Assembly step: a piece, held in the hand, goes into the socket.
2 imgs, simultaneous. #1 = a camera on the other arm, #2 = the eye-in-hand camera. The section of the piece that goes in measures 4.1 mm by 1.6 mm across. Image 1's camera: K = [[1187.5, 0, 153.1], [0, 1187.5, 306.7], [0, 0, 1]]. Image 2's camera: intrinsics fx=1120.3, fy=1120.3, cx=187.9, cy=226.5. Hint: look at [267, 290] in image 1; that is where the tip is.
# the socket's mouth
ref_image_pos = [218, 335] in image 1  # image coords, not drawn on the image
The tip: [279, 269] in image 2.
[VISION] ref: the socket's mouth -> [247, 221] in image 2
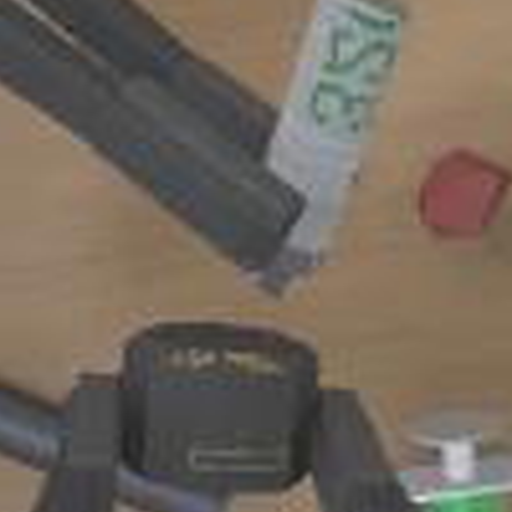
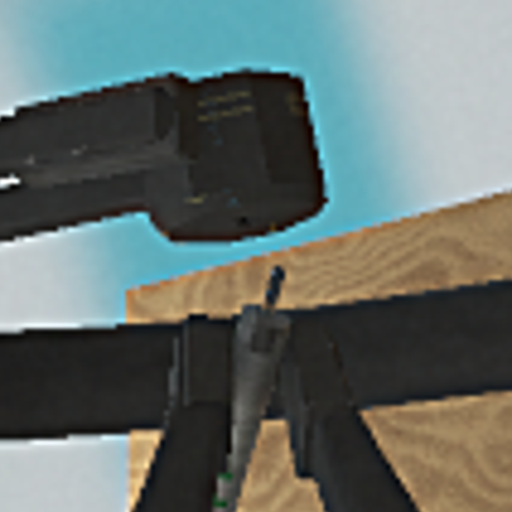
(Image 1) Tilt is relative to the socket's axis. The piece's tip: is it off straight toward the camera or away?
Away, by 33°.
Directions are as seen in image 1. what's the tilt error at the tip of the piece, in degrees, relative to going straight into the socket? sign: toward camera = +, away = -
-33°
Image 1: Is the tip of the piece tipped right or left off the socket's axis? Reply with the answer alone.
left
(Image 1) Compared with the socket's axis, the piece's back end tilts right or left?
right
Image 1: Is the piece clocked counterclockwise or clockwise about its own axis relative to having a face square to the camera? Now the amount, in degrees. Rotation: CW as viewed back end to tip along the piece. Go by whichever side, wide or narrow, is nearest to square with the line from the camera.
Hard to tell from this view: somewhere between 73° clockwise and 3° clockwise. I'd look again from closer, or from another side.
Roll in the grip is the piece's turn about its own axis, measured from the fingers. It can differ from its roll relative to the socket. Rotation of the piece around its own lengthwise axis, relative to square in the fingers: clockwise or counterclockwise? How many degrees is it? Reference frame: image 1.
Can't tell exactly from this view: somewhere between 7° clockwise and 30° counterclockwise. A closer look or another angle would help.
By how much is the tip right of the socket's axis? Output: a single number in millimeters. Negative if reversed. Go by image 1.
+5.3
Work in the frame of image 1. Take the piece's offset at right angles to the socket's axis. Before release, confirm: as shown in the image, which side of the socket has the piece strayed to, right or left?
Right
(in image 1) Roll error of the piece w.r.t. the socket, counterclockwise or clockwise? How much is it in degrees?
Can't tell exactly from this view: somewhere between 47° clockwise and 10° clockwise. A closer look or another angle would help.
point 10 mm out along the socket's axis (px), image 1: [225, 253]
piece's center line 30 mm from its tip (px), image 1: [339, 79]
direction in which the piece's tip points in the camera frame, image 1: [-0.18, 0.72, 0.67]
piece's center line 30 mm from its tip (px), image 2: [219, 484]
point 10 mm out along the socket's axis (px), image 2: [262, 299]
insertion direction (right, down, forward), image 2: [-0.17, -0.96, 0.23]
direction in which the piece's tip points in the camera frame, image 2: [0.25, -0.95, -0.17]
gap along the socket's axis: 5.8 mm
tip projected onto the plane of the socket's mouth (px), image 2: [270, 225]
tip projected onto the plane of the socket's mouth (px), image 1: [263, 338]
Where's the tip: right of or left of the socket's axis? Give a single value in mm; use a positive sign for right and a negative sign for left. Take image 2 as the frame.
+2.8
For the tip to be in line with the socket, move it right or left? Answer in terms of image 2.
left
